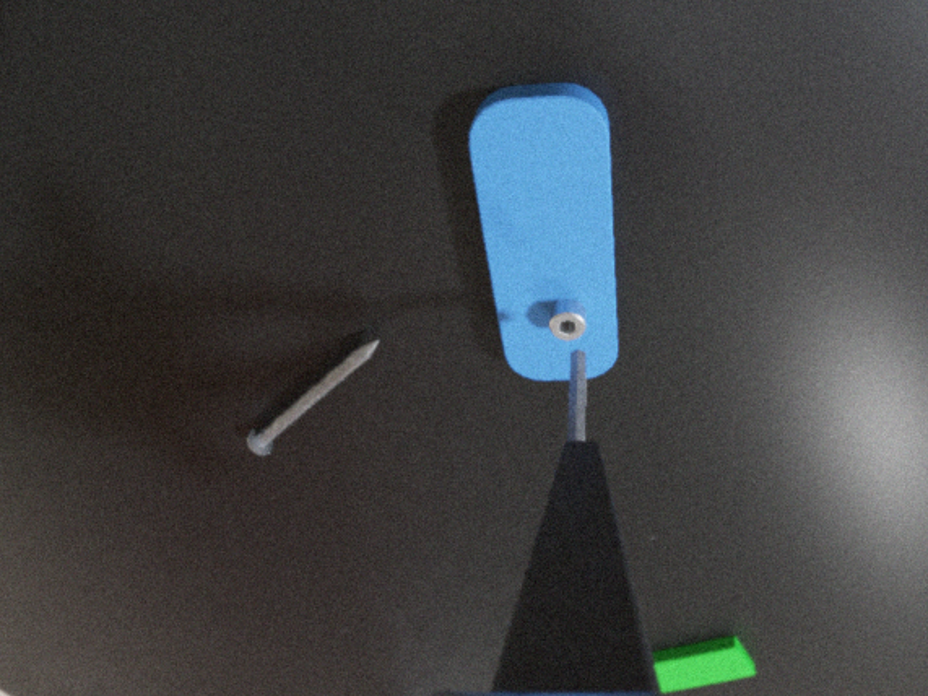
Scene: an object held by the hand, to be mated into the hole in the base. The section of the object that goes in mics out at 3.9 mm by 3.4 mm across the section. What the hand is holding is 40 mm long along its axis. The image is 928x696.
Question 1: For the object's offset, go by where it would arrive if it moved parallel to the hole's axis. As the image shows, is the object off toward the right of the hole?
Yes

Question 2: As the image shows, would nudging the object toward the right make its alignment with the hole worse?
Yes

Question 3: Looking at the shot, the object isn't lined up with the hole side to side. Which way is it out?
Right

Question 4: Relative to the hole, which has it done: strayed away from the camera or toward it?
toward
